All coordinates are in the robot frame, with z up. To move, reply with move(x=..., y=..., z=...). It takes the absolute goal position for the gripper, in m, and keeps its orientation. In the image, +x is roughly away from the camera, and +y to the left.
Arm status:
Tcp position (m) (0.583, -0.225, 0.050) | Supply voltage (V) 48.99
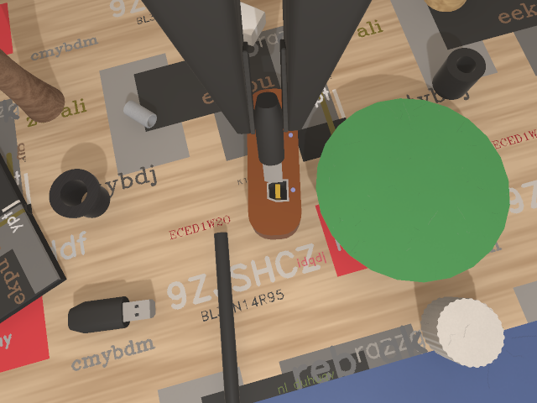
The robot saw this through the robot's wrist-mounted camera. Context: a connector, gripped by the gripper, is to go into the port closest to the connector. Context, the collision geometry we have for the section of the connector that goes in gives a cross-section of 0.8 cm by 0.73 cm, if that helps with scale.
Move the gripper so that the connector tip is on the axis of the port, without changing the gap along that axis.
move(x=0.580, y=-0.227, z=0.050)
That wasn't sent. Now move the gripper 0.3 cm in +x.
move(x=0.586, y=-0.225, z=0.050)
